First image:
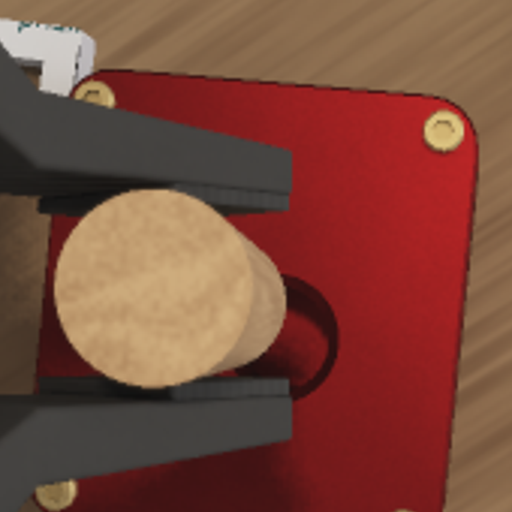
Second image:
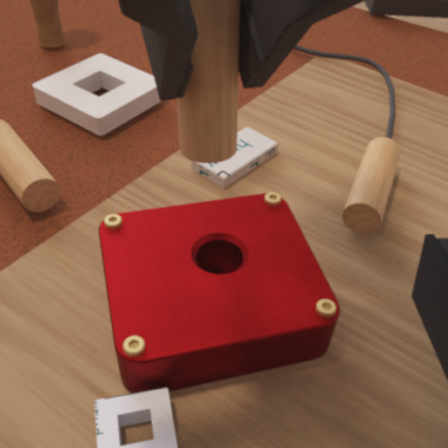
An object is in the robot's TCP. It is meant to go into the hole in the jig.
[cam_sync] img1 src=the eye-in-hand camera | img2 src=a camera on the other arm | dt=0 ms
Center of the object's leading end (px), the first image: (219, 302)
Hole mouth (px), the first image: (274, 339)
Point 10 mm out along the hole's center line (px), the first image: (263, 339)
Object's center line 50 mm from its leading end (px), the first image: (155, 288)
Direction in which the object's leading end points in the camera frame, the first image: [0.00, 0.00, 1.00]
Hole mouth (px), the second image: (219, 252)
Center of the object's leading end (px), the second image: (208, 148)
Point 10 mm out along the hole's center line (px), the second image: (220, 232)
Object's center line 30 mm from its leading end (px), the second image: (206, 39)
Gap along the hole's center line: 43.7 mm
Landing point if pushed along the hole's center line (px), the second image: (206, 255)
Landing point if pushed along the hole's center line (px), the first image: (277, 308)

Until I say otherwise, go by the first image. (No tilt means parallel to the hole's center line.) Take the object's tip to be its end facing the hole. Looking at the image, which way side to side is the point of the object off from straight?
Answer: Left

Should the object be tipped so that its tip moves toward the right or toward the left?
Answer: Its tip should move toward the right.

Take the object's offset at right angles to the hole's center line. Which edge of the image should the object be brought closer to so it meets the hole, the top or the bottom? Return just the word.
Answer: bottom

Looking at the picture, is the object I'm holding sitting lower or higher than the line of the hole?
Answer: higher

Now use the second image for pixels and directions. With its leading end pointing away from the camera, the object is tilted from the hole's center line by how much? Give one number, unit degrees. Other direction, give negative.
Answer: -5

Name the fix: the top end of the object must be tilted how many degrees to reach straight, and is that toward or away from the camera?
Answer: 5 degrees toward the camera

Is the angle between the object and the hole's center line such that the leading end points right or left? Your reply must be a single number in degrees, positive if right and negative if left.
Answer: 2

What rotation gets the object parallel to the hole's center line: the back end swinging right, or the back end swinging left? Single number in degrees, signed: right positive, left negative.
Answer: 2
